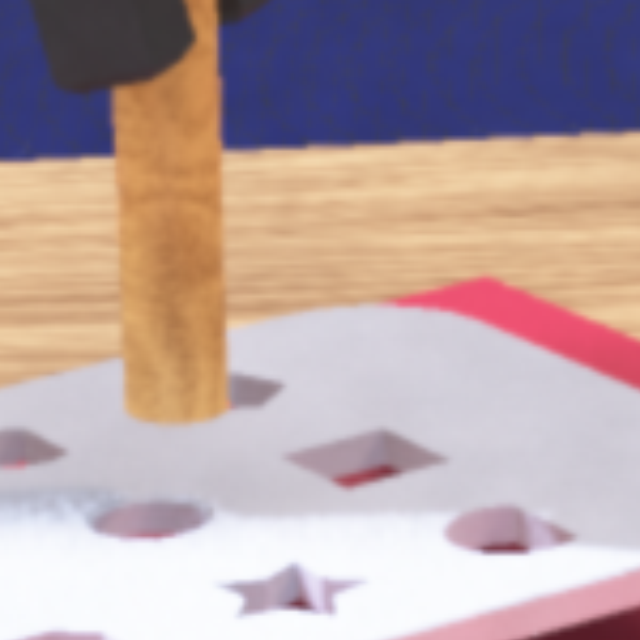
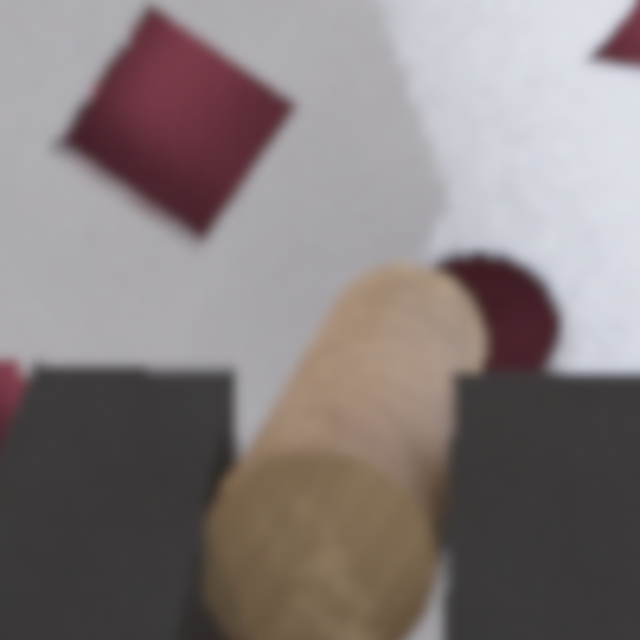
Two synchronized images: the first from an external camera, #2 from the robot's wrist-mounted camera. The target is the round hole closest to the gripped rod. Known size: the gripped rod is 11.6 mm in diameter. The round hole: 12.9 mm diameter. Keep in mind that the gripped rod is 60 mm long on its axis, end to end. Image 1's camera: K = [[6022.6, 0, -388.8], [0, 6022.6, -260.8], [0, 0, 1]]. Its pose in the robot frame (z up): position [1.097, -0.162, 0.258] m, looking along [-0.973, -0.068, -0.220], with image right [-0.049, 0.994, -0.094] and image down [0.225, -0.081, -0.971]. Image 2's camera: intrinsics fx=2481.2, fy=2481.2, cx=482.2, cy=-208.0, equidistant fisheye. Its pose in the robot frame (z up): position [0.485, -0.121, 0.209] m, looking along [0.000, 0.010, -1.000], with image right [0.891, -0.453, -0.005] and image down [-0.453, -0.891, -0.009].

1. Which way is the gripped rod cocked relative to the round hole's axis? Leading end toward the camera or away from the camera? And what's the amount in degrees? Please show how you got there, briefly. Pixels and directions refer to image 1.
If it were straight, the gripped rod would be seen about 71° from end-on
It's seen about 71° from end-on
Its rear end leans 71 - 71 = 0°
Answer: 0°

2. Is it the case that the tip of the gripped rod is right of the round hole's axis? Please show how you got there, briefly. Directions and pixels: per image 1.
Leading end at (176, 407), round hole at (149, 516)
Gap along the axis ≈ 11.0 mm
Pushed straight in, it lands at (184, 501)
Its miss has a component of 36.2 px right
Scale that way ≈ 9.06 px/mm
Offset = 36.2 / 9.06 = 4.0 mm
Answer: yes

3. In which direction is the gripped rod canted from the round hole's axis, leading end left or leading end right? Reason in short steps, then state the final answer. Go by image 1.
Leading end at (176, 407)
30 mm back along its center line: (167, 146)
If it were straight, that would be at (156, 148)
The difference has a component of 11.2 px right
At about 9.16 px/mm, that's 11.2 / 9.16 = 1.2 mm
Its rear end leans asin(1.2 / 30) = 2° that way, so its leading end points left
Answer: left

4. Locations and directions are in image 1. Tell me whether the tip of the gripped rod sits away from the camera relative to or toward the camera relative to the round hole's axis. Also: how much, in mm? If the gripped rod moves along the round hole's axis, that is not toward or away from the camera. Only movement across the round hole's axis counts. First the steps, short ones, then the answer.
Image 1: leading end at (176, 407), round hole at (149, 516)
Image 2: leading end at (402, 342), round hole at (479, 335)
Let g be the gap along the axis, d the offset away from image 1's camera, and s the offset to the right in image 1
s ≈ 4.0 mm
In image 1 it looks 11.7 mm out along the axis: 0.94 g + 0.35 d = 11.7
In image 2 it looks -5.5 mm across the axis (right is positive): -0.88 d - 0.47 s = -5.5
Solving: g = 10.9 mm, d = 4.1 mm
Answer: away, 4.1 mm
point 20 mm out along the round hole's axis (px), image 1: (135, 344)
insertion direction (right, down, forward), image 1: [0.09, 0.97, 0.22]
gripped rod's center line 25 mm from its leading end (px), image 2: (375, 415)
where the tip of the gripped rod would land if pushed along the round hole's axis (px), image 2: (408, 312)
